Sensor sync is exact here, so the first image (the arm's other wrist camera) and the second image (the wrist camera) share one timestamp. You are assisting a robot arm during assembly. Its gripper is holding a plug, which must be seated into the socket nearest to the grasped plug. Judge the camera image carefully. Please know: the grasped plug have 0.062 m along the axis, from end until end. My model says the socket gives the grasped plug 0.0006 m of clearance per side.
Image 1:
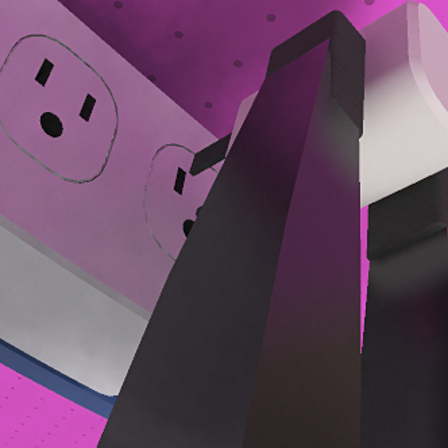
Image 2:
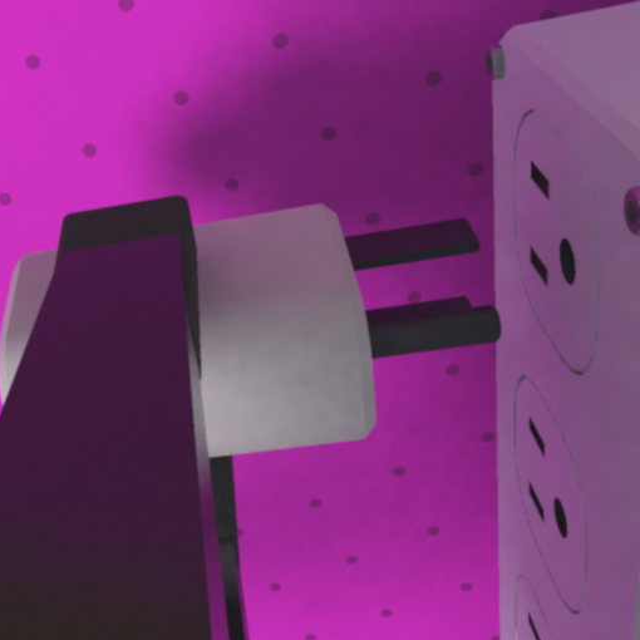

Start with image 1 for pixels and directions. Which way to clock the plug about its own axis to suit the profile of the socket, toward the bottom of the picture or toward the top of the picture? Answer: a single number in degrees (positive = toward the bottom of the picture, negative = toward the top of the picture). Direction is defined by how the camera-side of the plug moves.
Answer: 5
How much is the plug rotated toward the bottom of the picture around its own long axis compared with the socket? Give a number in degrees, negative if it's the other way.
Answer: -5
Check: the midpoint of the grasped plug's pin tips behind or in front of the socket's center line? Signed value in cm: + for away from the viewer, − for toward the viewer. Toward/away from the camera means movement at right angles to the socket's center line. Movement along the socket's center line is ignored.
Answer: -0.57
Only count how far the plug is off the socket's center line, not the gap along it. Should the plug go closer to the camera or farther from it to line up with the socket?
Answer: Farther
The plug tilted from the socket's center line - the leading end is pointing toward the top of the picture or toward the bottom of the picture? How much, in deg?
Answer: 0°
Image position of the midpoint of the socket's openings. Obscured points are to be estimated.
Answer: (195, 211)
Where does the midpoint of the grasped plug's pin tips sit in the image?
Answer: (207, 198)
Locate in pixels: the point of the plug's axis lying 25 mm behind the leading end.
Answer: (294, 152)
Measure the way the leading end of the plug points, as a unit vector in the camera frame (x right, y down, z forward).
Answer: [-0.77, 0.44, 0.46]
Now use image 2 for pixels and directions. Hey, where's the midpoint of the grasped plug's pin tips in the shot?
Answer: (484, 296)
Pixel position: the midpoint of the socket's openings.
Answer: (551, 240)
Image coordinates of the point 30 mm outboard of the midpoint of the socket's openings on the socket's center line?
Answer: (311, 277)
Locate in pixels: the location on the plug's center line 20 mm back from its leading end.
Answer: (325, 319)
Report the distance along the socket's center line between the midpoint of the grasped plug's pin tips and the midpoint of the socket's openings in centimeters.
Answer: 0.91 cm
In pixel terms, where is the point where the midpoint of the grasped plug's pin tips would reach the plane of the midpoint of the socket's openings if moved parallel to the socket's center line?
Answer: (560, 285)
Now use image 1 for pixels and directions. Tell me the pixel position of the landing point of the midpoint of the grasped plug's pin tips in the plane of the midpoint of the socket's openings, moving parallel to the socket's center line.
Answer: (179, 213)
